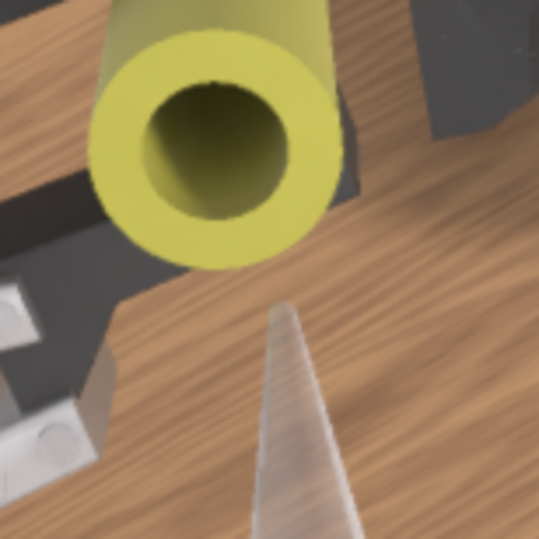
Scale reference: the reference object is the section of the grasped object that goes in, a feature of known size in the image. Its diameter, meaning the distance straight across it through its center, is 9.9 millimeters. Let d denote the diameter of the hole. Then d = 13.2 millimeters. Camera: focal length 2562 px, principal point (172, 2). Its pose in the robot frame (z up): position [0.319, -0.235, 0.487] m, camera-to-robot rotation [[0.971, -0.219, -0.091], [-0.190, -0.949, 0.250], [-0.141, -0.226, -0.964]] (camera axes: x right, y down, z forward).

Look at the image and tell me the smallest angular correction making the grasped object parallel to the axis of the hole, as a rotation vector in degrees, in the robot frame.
[-4, -1, -1]
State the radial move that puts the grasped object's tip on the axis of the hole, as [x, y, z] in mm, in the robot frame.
[-5.2, 1.8, 1.1]
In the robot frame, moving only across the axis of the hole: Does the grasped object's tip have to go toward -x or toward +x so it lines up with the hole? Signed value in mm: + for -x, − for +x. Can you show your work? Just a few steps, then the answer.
Move to the right ≈ -5.5 mm, along [0.97, -0.19, -0.11]
Move further from the camera ≈ -0.9 mm, along [-0.22, -0.84, -0.49]
x: -5.5 × 0.97 + -0.9 × -0.22 = -5.1 mm
So: +5.1
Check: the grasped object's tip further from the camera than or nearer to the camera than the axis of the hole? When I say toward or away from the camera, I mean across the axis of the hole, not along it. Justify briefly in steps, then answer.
Tip at (282, 313), hole at (215, 151)
Gap along the axis ≈ 33.9 mm
Pushed straight in, it lands at (277, 160)
Its miss has a component of 9.6 px further from the camera
Scale that way ≈ 10.55 px/mm
Offset = 9.6 / 10.55 = 0.9 mm
So: Further
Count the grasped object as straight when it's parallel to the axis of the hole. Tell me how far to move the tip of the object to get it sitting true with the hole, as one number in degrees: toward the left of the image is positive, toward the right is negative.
-2°
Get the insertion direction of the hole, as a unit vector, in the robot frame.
[0.00, 0.51, -0.86]
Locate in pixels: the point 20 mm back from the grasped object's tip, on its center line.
(296, 444)
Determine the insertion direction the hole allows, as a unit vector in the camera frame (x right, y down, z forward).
[0.03, -0.29, 0.96]
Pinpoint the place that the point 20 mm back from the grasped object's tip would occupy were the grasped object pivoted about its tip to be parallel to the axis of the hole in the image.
(287, 429)
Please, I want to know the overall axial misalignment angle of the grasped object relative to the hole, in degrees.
4
